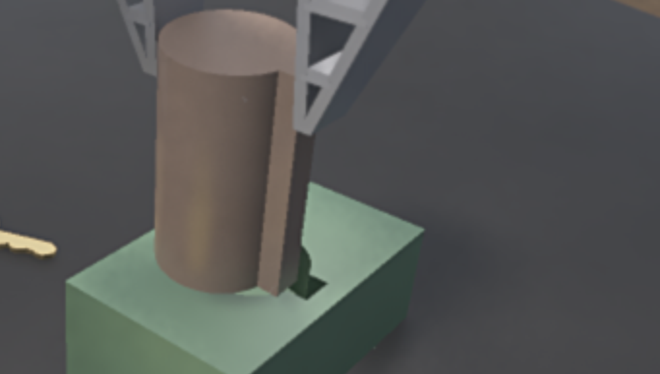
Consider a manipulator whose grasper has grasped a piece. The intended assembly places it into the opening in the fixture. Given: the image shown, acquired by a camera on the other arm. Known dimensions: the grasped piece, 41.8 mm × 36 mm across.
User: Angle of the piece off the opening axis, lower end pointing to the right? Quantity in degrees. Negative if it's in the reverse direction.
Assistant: 1
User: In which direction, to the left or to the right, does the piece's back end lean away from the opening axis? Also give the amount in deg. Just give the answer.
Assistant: 1° left
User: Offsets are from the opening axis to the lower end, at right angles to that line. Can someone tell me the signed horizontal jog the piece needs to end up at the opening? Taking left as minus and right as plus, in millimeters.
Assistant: +8.7 mm
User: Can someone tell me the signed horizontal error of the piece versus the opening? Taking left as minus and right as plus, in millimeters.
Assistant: -8.7 mm
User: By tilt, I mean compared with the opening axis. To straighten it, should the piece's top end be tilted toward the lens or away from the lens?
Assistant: Away from the lens, 5 degrees.
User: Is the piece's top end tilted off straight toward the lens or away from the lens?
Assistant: Toward the lens, 5 degrees.
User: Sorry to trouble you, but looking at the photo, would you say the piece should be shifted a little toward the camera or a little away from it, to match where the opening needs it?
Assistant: away
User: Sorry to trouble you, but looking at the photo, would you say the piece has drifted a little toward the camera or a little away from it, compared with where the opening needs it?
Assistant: toward
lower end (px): (217, 251)
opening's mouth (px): (247, 257)
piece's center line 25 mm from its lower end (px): (222, 178)
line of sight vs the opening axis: 56°
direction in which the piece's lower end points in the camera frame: [-0.03, 0.83, 0.56]
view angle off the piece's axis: 51°
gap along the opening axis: 8.5 mm
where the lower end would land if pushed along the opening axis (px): (215, 276)
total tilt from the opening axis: 5°
